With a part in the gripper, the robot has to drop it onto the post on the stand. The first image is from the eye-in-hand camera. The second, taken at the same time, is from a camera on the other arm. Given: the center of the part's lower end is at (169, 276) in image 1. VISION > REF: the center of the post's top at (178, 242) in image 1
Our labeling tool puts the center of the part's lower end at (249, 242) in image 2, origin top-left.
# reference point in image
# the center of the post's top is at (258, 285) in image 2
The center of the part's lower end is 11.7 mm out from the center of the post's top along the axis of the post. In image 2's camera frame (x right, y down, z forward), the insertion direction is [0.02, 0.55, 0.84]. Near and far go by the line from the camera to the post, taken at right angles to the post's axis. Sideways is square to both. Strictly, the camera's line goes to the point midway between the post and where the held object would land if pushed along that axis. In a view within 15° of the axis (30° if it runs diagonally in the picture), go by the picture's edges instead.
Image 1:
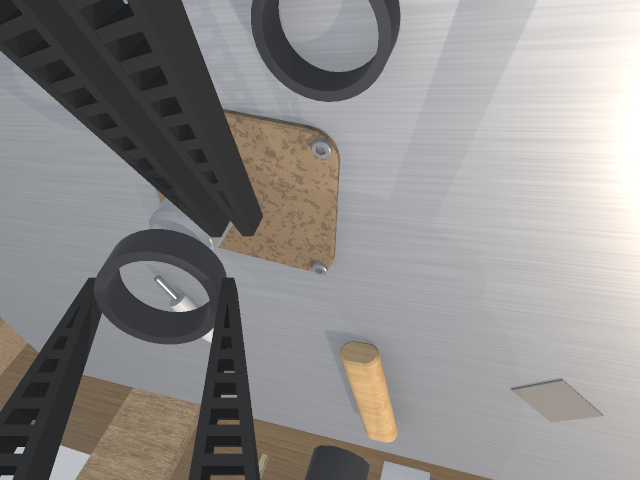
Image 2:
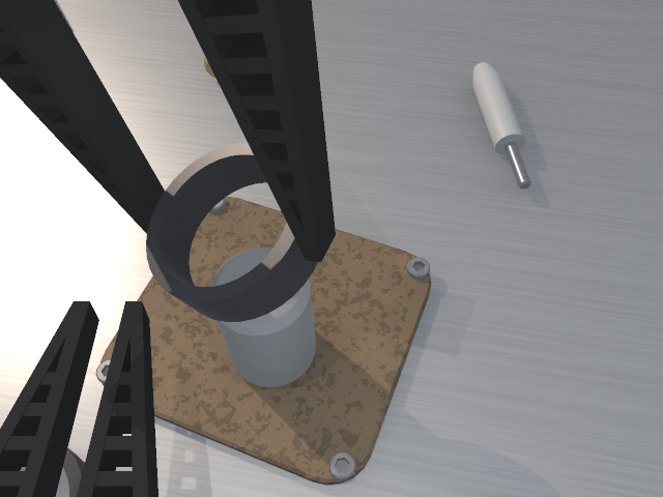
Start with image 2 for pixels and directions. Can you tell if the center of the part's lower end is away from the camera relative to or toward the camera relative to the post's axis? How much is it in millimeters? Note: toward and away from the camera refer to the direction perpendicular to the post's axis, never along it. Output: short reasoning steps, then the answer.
Image 2: leading end at (249, 242), post at (258, 285)
Image 1: leading end at (169, 276), post at (178, 242)
Let g be the gap along the axis, d the offset away from image 2's camera, and s the offset to the right in image 2
s ≈ 0.0 mm
In image 2 it looks 9.7 mm out along the axis: 0.51 g + 0.86 d = 9.7
In image 1 it looks 10.7 mm out along the axis: 0.85 g + 0.18 d + 0.5 s = 10.7
Solving: g = 11.7 mm, d = 4.4 mm
Final answer: Away, 4.4 mm
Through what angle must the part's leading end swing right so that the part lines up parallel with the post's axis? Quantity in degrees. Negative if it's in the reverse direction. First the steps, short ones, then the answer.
Leading end at (249, 242)
10 mm back along its center line: (226, 221)
If it were straight, that would be at (243, 216)
The difference has a component of 17.7 px left
At about 4.85 px/mm, that's 17.7 / 4.85 = 3.6 mm
Its rear end leans asin(3.6 / 10) = 21° that way, so its leading end points right
Final answer: -21
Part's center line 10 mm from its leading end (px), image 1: (160, 297)
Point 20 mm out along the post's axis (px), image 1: (145, 288)
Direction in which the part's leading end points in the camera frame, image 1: [0.00, -0.57, 0.82]
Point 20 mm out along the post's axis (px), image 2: (247, 237)
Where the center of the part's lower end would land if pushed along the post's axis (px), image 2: (255, 270)
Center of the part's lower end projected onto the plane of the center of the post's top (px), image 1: (187, 250)
